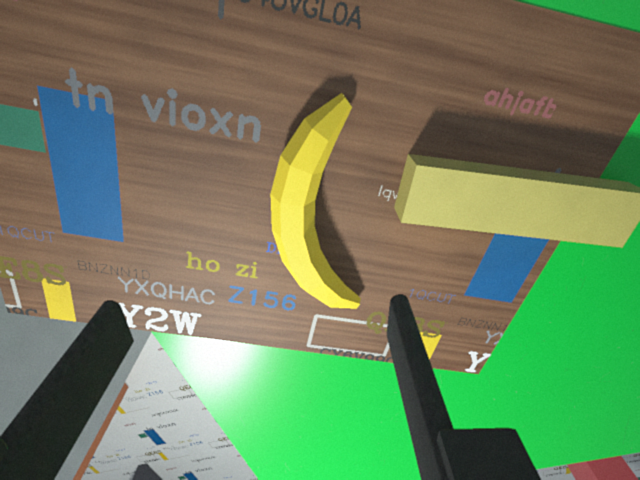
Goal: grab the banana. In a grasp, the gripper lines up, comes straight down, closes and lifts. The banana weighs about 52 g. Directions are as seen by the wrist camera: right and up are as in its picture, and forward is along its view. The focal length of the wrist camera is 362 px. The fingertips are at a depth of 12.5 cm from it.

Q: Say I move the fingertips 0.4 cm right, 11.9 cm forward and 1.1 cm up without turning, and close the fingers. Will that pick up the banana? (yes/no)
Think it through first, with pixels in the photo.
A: Open fingertips: (228, 265) and (361, 263)
Their height above the table: 0.6 cm
Way in: clear.
The fingers overlap it by 1.7 cm from their tips.
Width at the pads: 3.2 cm
Once gripped, the pads press on it head-on.
Weight: about 52 g
Center of mass: (307, 225), 3.2 cm horizontally from the middle of where it's gripped
The pads can hold that.
Answer: yes

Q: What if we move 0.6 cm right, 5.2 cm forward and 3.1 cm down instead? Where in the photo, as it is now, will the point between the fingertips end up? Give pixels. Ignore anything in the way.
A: (288, 360)
